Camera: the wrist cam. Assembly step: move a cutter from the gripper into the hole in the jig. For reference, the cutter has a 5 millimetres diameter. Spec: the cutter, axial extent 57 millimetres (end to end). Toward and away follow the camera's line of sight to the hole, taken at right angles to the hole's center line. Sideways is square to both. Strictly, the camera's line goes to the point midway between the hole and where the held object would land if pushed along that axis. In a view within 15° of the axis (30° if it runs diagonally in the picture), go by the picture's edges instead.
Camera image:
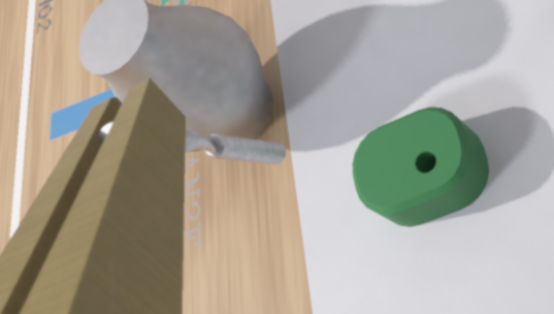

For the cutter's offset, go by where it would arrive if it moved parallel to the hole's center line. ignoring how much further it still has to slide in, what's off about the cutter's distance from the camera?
it's too far
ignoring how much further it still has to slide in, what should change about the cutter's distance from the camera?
make it closer
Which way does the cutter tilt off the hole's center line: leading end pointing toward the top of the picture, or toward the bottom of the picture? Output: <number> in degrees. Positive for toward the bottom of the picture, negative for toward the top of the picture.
-10
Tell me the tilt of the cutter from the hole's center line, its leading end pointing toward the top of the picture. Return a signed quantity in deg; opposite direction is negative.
10
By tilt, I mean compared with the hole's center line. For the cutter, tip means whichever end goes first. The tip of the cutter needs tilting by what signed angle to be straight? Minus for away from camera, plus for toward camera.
+11°
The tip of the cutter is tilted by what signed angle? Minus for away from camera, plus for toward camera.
-11°
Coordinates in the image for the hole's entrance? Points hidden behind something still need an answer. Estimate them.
[425, 161]
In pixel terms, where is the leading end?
[277, 154]
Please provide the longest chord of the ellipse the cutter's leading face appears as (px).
18 px
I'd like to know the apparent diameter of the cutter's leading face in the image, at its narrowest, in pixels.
15 px
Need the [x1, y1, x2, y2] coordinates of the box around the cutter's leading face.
[269, 145, 285, 162]
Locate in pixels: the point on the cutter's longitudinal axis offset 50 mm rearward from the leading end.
[133, 135]
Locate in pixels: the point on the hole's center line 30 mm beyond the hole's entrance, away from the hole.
[371, 122]
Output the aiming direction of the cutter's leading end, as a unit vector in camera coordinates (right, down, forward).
[0.46, 0.12, 0.88]
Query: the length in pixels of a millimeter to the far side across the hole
3.4
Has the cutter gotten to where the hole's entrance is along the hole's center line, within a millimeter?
no
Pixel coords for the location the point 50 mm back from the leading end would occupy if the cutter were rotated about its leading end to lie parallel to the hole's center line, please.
[127, 69]
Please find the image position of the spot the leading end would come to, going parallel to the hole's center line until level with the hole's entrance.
[357, 199]
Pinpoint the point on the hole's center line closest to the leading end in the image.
[354, 109]
